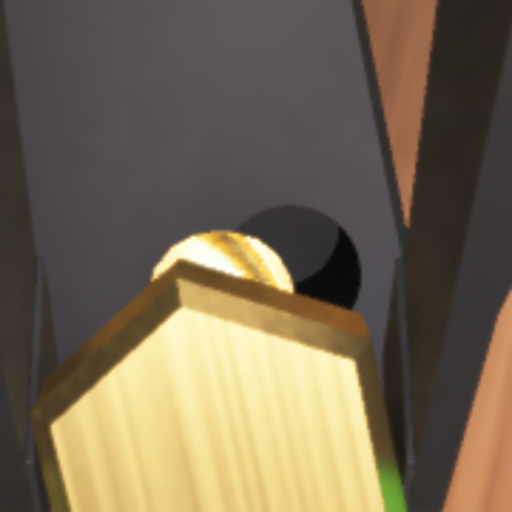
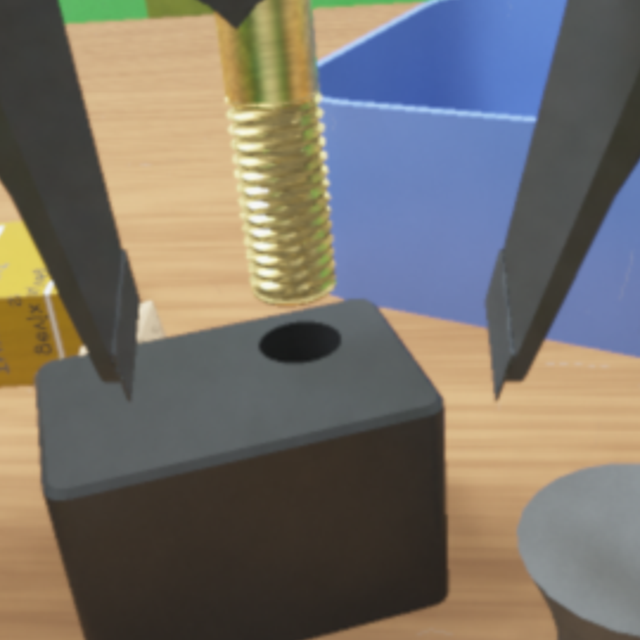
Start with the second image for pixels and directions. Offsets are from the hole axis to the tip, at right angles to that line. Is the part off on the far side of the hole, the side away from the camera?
No
